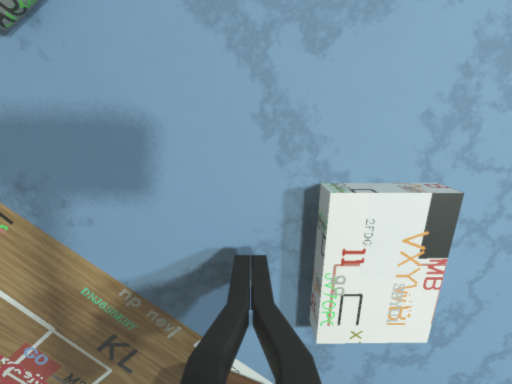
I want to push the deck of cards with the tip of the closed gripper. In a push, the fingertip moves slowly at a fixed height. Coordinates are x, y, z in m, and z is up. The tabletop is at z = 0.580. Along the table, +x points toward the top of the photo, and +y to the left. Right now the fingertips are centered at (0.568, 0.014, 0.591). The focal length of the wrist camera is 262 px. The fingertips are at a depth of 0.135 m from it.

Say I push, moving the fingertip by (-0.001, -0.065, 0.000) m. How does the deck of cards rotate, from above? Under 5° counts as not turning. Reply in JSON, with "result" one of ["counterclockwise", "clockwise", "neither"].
{"result": "neither"}

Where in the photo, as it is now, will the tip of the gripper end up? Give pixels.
(375, 267)

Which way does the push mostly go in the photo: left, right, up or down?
right

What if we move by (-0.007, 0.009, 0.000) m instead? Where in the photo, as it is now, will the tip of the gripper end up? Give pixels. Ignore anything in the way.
(234, 279)

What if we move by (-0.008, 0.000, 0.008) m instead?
(250, 291)

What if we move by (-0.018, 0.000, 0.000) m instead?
(250, 296)

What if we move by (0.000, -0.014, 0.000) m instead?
(277, 267)

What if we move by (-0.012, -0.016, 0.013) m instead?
(283, 304)

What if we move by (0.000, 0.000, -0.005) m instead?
(250, 261)
